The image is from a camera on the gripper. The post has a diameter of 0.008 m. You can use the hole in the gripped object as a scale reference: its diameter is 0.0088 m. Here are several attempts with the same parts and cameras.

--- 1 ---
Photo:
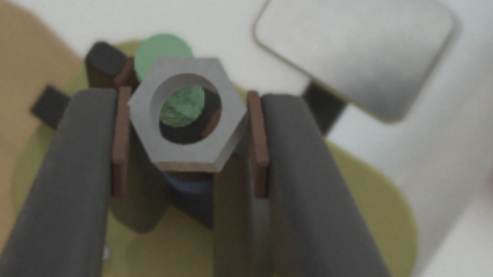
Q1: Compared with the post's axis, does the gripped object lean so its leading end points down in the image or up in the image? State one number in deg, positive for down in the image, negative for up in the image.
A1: -0.6
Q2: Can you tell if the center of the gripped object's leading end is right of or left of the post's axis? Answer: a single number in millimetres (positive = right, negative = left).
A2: 4.0

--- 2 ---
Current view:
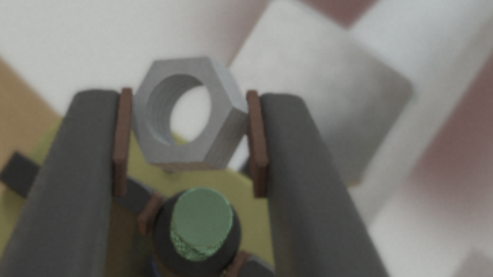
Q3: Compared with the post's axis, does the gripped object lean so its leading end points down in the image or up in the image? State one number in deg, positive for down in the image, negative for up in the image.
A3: 1.3
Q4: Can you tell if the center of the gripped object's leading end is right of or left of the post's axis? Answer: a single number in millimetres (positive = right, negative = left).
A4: -0.6

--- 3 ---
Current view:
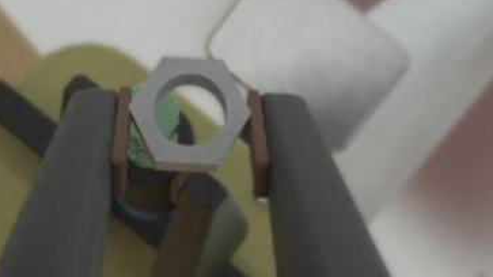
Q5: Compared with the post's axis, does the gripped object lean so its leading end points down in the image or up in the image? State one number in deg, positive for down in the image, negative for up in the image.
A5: 0.0
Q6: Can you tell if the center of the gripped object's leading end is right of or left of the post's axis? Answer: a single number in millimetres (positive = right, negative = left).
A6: 5.0

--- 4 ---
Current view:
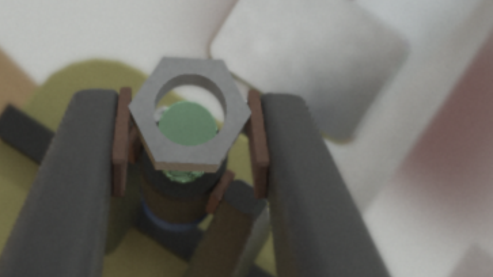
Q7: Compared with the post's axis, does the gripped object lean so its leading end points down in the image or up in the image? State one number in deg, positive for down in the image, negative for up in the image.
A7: 0.0
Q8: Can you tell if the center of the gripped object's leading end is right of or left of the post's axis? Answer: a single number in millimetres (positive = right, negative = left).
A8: 0.0

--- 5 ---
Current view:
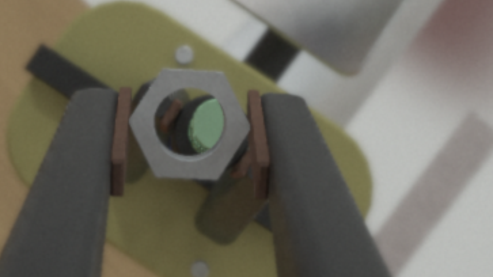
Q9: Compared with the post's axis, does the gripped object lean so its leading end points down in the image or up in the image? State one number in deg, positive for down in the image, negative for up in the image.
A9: -7.3
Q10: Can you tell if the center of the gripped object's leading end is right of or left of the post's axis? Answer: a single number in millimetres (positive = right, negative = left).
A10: -5.0

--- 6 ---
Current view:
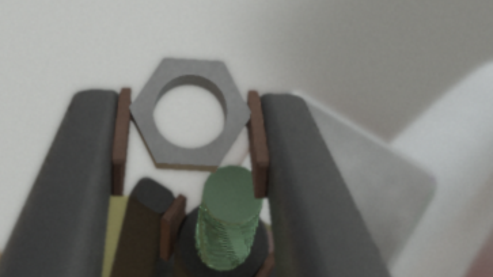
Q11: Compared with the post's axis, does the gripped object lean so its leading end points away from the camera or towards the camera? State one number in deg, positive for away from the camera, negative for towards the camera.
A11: 11.6
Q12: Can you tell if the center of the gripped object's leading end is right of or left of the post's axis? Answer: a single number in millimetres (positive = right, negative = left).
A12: -6.8
